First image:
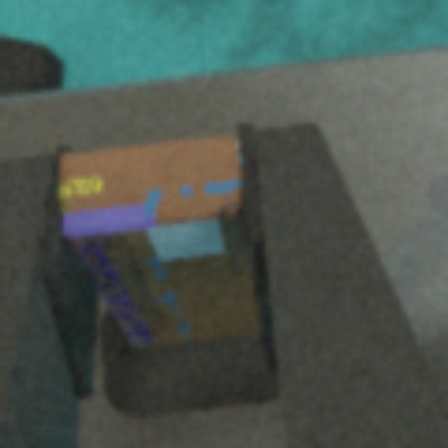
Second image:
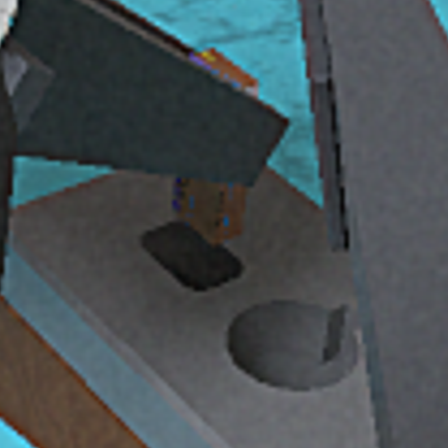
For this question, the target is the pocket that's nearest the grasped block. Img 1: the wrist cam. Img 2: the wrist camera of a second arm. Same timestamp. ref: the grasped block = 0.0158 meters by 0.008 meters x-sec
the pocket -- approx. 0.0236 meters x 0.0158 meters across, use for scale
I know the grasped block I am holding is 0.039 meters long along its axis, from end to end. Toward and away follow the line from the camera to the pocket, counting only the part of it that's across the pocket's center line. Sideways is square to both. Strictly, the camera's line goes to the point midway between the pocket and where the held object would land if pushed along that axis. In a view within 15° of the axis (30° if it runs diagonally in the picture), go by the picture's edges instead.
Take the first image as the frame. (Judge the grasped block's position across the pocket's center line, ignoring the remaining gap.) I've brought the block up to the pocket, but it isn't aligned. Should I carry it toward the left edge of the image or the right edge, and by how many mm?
The left edge, 2 mm
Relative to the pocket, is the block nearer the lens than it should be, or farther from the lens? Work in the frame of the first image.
Farther
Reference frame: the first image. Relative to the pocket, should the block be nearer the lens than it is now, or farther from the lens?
Nearer
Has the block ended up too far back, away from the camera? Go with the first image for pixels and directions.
Yes
